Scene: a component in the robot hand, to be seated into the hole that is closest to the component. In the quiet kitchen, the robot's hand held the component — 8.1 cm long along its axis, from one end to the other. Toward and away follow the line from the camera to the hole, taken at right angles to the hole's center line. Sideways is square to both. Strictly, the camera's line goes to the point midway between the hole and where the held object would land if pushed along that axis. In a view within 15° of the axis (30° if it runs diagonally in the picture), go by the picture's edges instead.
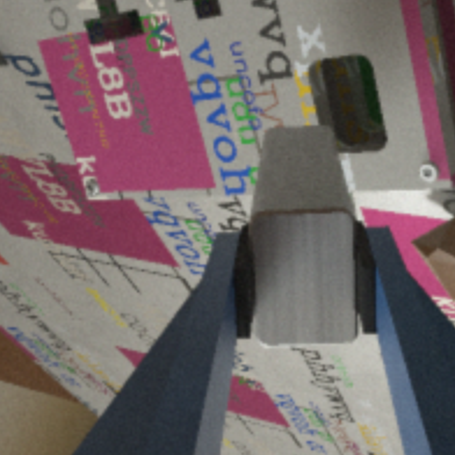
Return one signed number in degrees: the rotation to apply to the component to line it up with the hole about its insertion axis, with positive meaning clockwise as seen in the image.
-10
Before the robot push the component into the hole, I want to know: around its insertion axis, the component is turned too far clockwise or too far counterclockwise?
Too far clockwise
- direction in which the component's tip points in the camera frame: [0.02, -0.27, 0.96]
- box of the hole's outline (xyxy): [304, 52, 390, 154]
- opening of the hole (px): (346, 105)
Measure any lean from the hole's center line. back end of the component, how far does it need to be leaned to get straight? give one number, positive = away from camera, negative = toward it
+33°
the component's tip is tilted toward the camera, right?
no
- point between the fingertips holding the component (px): (303, 252)
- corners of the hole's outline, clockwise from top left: (304, 61), (369, 52), (390, 150), (325, 154)
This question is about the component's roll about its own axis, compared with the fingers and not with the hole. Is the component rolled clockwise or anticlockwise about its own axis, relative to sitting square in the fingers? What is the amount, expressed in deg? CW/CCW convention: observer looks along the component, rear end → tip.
0°
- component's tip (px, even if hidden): (300, 172)
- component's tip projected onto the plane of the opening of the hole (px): (362, 132)
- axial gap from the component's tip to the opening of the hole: 33.1 mm
